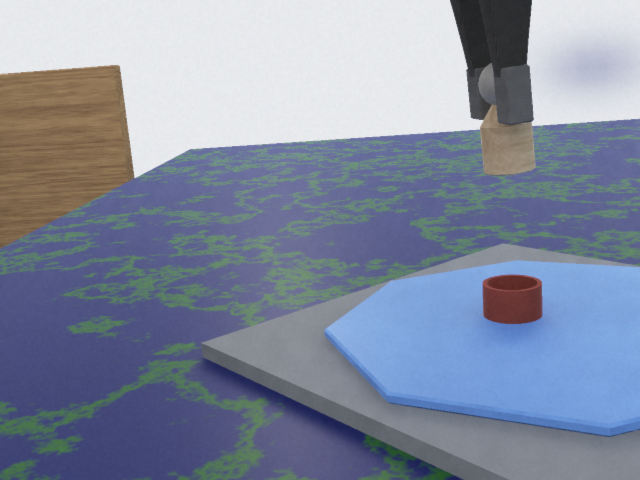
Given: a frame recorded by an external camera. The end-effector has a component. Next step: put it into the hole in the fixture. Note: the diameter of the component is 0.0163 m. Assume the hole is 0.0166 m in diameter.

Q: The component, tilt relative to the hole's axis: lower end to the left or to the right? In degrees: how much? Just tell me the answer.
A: Right, 4°
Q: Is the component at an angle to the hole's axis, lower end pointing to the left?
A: No
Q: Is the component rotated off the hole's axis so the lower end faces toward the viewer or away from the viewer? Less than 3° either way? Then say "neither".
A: neither
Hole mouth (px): (511, 282)
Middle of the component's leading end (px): (509, 171)
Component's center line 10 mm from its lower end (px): (507, 140)
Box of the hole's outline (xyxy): [486, 275, 537, 290]
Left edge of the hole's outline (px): (486, 282)
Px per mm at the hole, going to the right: 3.1
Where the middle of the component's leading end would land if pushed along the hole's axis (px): (511, 282)
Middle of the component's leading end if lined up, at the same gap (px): (509, 171)
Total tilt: 4°
